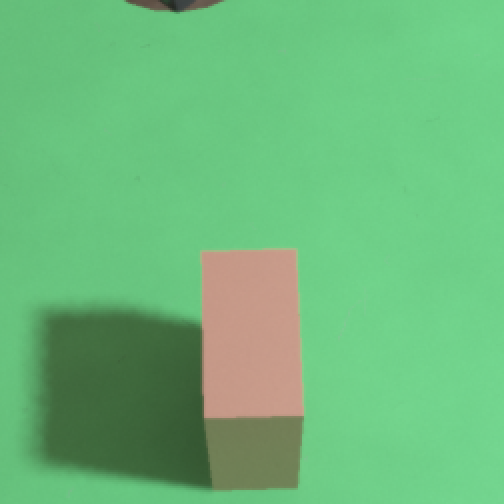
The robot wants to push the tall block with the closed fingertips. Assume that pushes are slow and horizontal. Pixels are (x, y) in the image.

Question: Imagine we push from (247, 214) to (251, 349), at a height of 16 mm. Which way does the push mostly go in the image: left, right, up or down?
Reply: down

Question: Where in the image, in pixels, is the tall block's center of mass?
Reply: (252, 376)

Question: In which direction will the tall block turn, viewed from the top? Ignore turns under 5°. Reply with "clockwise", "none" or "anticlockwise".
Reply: none
